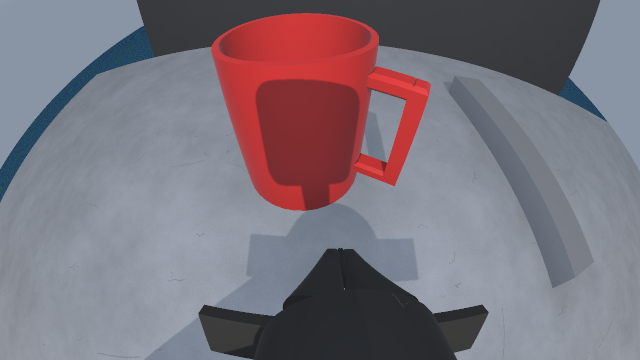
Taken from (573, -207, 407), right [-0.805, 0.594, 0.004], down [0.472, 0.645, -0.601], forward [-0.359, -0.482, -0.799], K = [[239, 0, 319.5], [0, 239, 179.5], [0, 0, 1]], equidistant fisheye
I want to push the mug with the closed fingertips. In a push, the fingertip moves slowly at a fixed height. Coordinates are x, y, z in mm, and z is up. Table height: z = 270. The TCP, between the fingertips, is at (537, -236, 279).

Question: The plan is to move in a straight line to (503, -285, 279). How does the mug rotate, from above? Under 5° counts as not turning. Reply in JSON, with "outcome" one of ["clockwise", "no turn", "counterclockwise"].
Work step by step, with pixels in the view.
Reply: The push goes from (340, 253) to (333, 169).
In the view, it goes mostly up.
The center of mass is at (308, 121). Projected to the push's height, it's at (309, 157).
The push's line passes right of the center of mass.
Pushing up, right of the center of mass, turns it counterclockwise.
Answer: {"outcome": "counterclockwise"}
